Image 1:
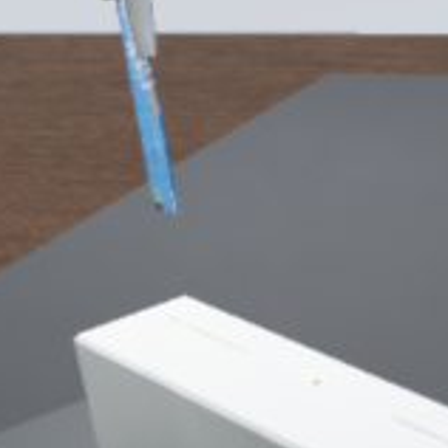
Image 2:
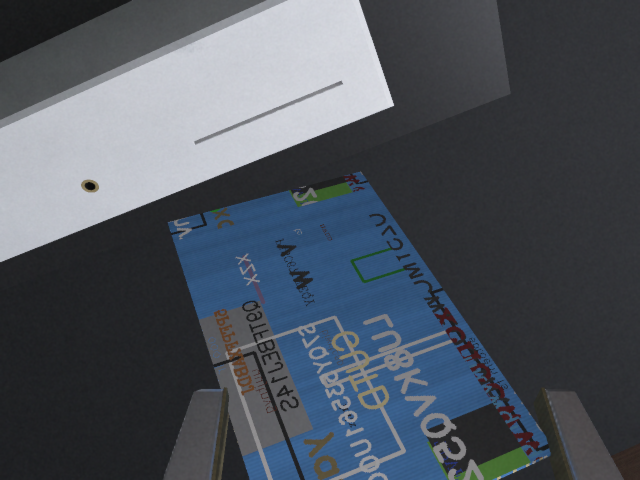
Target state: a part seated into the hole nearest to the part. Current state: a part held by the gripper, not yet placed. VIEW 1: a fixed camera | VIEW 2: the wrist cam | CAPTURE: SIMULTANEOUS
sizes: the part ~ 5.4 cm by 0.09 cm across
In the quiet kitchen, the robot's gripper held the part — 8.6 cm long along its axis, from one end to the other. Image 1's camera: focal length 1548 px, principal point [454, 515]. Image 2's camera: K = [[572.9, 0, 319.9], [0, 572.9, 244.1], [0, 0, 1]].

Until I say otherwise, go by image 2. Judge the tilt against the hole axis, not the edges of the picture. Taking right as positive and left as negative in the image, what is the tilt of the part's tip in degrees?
-15°

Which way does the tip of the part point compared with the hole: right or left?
Left

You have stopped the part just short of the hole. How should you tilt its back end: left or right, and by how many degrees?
Left, 15°

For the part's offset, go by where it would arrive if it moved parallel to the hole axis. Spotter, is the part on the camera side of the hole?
Yes

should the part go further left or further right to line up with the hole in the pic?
further right

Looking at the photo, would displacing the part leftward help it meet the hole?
No

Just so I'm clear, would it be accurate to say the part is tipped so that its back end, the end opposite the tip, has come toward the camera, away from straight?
No

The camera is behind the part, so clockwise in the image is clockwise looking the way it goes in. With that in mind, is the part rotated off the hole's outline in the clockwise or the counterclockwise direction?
It's rotated off in the clockwise direction.

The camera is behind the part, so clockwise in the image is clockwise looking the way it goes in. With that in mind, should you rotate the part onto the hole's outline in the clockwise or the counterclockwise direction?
Rotate it in the counterclockwise direction.
